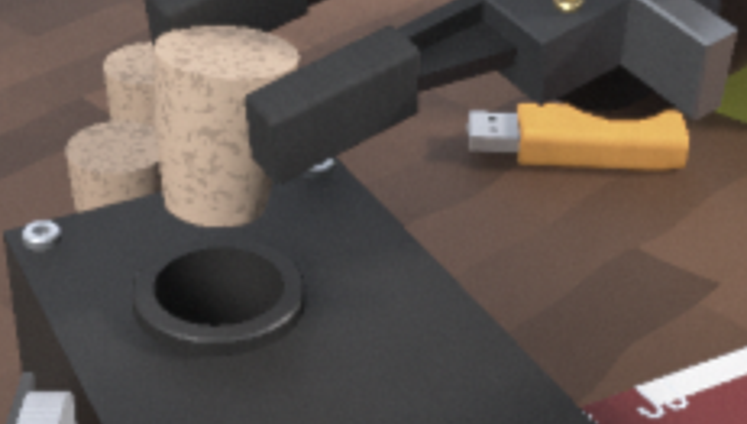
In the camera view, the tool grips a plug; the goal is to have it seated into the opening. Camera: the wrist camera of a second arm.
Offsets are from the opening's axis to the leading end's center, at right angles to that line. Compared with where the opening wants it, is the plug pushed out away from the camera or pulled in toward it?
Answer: Pushed out

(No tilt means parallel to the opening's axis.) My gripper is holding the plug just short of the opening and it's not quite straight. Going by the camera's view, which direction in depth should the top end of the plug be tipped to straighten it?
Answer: Toward the camera

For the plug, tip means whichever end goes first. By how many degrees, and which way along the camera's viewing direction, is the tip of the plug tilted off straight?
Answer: 5° toward the camera

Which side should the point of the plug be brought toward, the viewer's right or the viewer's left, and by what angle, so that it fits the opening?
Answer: The viewer's right, 6°

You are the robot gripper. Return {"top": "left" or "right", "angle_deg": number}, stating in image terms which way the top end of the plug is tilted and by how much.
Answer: {"top": "right", "angle_deg": 6}

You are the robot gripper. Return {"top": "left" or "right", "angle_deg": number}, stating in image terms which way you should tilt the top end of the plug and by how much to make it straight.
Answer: {"top": "left", "angle_deg": 6}
